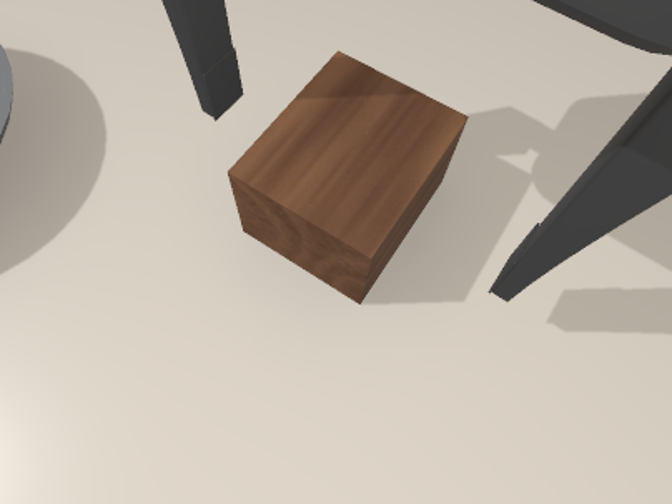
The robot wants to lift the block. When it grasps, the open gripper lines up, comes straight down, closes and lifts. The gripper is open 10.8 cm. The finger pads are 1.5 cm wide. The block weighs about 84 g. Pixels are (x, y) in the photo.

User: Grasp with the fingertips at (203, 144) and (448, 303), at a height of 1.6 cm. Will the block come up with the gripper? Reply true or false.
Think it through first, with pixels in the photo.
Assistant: Way in: clear.
The fingers overlap it by 2.5 cm from their tips.
Width at the pads: 5.2 cm
Once gripped, the pads press on it head-on.
Weight: about 84 g
Center of mass: (349, 177), 1.9 cm horizontally from the middle of where it's gripped
The pads can hold that.
Answer: true
